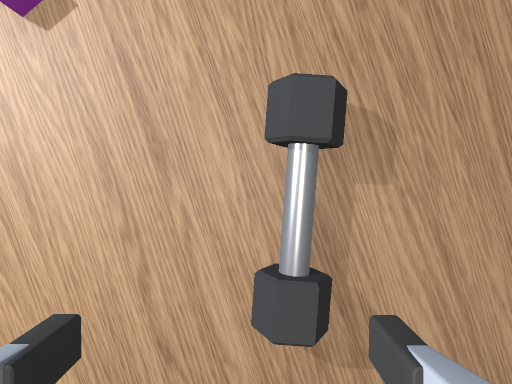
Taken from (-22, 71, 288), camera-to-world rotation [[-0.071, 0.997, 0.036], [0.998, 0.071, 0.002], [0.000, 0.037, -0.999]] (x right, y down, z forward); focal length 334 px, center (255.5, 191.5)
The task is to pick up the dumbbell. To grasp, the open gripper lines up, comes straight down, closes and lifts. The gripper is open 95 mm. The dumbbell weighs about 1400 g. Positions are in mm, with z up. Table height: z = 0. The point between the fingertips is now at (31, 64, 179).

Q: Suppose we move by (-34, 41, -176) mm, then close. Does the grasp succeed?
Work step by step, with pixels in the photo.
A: Open fingertips: (239, 203) and (350, 204)
Their height above the table: 3 mm
Way in: clear.
The fingers overlap it by 36 mm from their tips.
Width at the pads: 24 mm
Once gripped, the pads press on it head-on.
Weight: about 1400 g
Center of mass: (298, 209), 3 mm horizontally from the middle of where it's gripped
The pads can hold that.
Answer: Yes

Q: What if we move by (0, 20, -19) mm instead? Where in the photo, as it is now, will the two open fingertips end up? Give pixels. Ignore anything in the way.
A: (158, 316) and (403, 317)

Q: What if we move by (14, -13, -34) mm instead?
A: (92, 329) and (310, 330)

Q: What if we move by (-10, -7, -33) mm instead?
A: (107, 275) and (328, 276)
